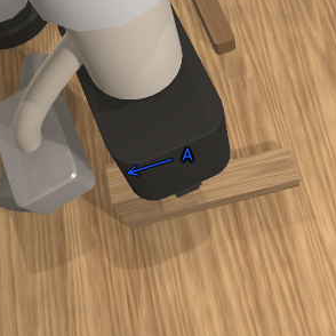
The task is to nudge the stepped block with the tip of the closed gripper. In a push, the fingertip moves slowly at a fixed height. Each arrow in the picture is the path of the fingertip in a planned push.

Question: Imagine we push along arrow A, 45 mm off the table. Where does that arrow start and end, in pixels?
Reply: From (172, 159) to (128, 173)

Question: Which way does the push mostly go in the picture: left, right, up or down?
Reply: left

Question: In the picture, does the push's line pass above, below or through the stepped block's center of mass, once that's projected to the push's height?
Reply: Above it

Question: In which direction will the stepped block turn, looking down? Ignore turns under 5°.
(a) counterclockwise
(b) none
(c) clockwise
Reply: a
